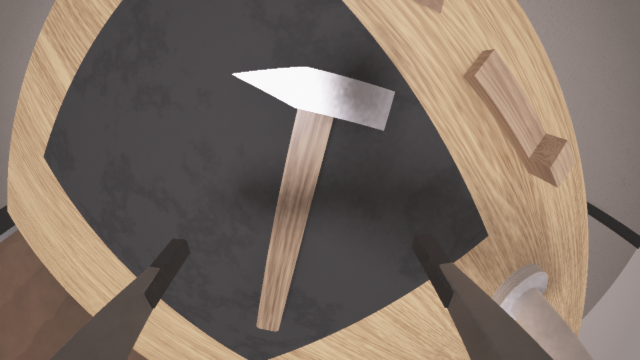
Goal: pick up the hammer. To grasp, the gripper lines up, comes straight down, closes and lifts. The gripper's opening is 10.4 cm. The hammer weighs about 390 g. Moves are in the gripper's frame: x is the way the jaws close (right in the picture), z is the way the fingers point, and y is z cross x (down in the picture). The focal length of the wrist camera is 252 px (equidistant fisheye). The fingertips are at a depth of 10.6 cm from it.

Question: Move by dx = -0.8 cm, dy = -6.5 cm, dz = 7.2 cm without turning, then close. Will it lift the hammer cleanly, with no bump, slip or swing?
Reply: No
